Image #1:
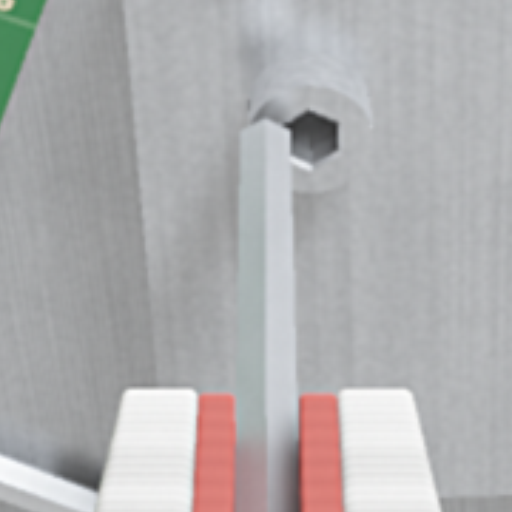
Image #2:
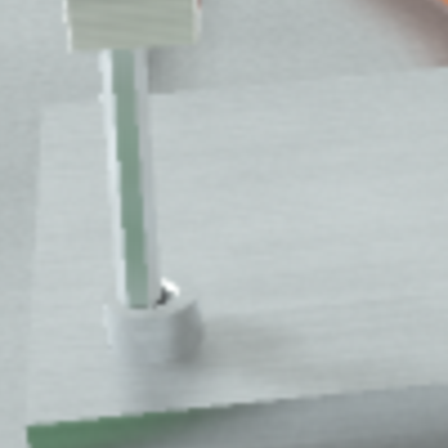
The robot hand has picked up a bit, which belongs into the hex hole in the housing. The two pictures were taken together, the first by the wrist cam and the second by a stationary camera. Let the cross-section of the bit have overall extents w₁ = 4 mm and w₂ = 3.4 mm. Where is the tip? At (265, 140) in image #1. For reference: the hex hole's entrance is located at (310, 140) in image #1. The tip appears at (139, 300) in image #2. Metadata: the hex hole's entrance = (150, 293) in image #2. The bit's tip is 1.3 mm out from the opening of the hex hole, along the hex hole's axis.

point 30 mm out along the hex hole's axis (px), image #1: (321, 423)
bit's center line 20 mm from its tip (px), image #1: (266, 329)
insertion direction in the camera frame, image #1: [0.00, -0.47, 0.88]
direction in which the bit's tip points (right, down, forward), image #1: [0.00, -0.51, 0.86]
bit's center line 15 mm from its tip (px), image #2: (130, 156)
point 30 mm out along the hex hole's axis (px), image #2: (115, 4)
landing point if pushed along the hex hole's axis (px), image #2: (140, 312)
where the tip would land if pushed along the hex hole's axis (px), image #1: (265, 130)
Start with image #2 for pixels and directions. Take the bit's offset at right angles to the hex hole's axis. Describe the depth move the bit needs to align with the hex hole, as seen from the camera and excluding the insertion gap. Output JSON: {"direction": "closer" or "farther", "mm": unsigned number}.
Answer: {"direction": "farther", "mm": 3.1}
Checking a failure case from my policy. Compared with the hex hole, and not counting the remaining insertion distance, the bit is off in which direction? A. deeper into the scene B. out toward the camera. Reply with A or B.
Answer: B
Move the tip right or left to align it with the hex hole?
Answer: right
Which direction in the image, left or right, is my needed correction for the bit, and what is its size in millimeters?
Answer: Right, 1.1 mm
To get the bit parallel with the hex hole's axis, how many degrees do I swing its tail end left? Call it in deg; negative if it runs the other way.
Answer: +3
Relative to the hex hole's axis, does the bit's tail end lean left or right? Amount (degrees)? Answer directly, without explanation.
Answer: 3 deg right
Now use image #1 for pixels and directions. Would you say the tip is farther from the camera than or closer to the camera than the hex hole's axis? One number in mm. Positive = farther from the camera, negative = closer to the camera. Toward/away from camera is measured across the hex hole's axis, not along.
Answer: -0.8
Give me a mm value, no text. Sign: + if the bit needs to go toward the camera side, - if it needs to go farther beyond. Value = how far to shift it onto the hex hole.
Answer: -0.8
